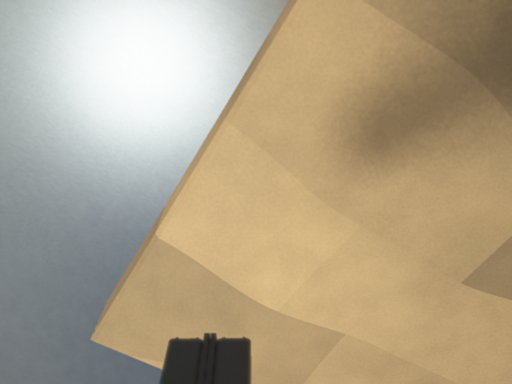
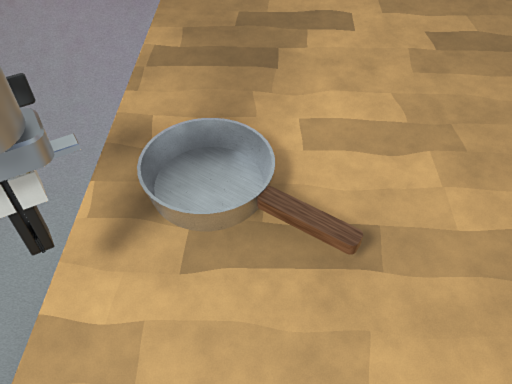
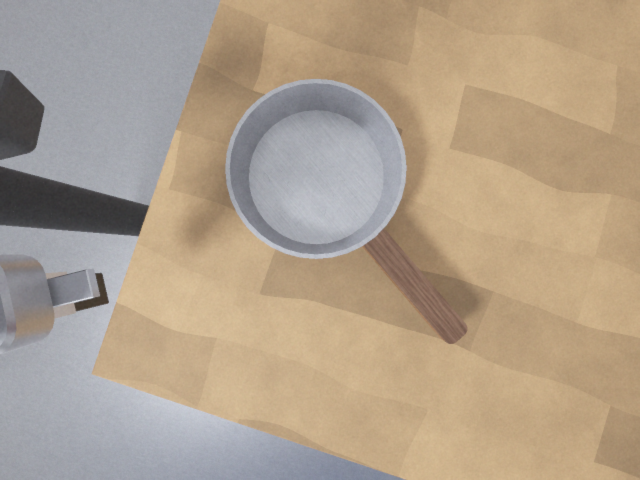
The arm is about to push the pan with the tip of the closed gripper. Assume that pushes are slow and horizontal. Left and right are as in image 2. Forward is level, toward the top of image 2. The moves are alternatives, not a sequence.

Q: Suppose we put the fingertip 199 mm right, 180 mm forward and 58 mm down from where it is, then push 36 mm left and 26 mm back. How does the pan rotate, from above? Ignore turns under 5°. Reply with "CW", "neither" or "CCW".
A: neither

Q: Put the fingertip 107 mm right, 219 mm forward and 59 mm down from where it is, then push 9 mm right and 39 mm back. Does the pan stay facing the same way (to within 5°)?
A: Yes

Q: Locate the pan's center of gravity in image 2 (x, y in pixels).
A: (214, 181)

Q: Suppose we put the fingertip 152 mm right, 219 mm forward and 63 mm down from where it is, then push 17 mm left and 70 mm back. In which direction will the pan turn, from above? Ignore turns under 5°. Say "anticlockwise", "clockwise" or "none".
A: none

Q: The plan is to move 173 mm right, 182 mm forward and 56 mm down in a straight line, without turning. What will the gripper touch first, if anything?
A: The pan

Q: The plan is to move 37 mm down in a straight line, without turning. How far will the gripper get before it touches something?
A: All the way

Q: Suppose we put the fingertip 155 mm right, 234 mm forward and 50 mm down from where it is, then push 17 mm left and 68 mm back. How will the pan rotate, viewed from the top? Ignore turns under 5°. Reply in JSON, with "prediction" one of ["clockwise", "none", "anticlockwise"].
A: {"prediction": "none"}

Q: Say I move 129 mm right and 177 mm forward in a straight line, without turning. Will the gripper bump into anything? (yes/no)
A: no

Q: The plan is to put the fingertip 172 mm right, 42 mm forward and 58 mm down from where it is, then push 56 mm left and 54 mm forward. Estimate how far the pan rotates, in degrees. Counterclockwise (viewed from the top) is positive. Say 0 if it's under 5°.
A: -18

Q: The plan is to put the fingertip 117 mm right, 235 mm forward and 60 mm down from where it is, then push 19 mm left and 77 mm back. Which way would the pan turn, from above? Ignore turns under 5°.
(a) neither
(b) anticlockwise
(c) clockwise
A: b

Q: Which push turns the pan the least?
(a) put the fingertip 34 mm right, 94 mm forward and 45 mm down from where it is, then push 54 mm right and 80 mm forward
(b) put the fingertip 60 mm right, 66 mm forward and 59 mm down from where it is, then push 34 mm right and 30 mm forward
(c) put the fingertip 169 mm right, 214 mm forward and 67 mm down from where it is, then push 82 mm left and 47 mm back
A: (b)

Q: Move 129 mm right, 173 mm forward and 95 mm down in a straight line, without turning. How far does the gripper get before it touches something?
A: About 109 mm
